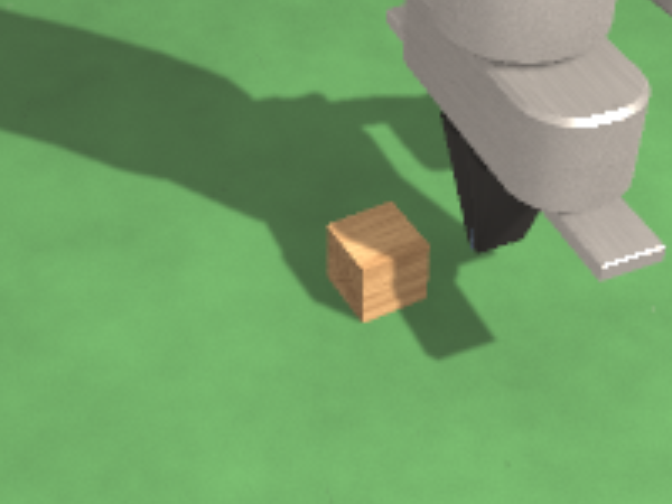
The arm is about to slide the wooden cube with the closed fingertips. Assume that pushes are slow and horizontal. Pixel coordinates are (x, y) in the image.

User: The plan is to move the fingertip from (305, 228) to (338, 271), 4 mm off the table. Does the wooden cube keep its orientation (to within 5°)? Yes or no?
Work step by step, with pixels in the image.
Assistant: In the image, it goes mostly down.
The center of mass is at (377, 261). Projected to the push's height, it's at (377, 278).
The push's line passes left of the center of mass.
Pushing down, left of the center of mass, turns it counterclockwise.
Answer: No
